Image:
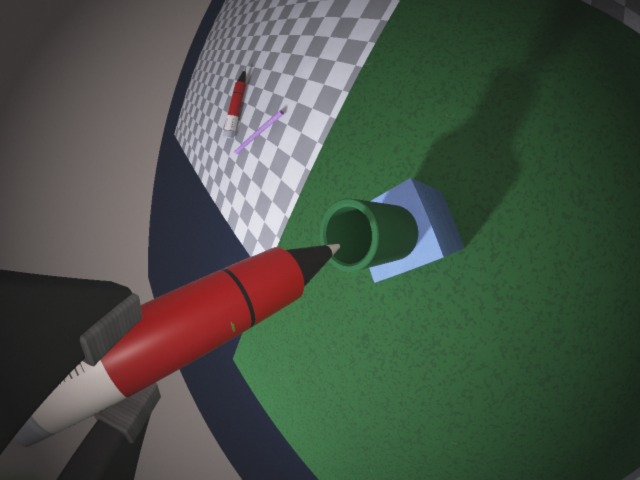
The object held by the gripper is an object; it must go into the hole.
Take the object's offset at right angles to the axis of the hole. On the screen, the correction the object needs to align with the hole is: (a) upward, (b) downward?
(a) upward

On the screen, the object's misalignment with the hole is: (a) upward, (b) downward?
(b) downward

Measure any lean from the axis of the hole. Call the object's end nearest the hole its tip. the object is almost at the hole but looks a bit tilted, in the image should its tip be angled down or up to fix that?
its tip should be angled down.
